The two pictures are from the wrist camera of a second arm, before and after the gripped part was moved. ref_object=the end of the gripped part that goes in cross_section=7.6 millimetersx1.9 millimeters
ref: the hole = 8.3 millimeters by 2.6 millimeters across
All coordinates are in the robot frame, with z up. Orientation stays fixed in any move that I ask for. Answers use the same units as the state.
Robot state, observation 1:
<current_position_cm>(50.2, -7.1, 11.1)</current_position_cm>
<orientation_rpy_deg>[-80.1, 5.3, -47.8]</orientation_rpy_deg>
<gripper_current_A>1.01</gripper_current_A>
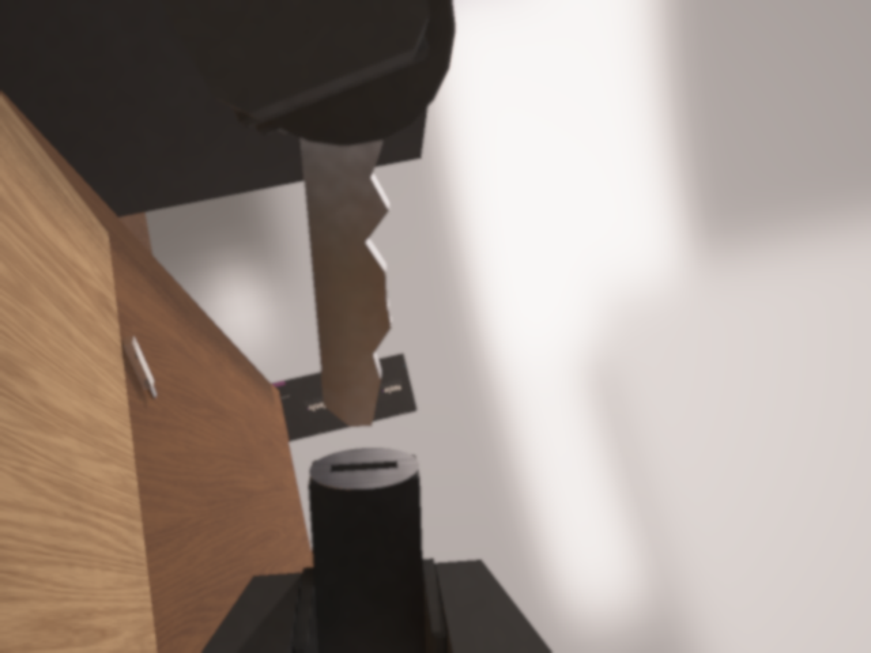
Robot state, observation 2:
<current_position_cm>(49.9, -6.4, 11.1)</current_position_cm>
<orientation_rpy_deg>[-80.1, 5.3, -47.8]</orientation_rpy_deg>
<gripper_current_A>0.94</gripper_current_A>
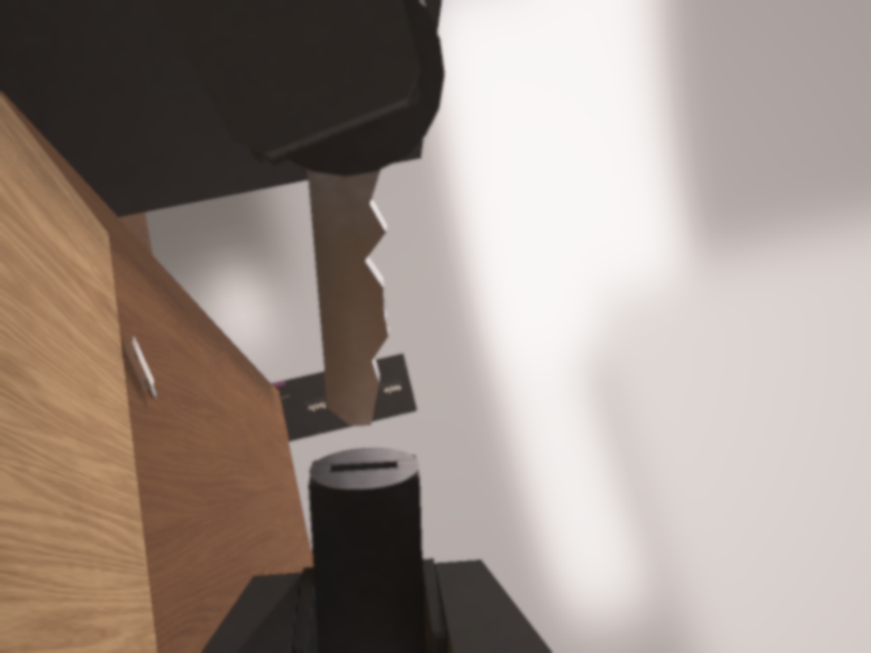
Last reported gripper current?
0.94 A
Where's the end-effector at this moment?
(49.9, -6.4, 11.1)
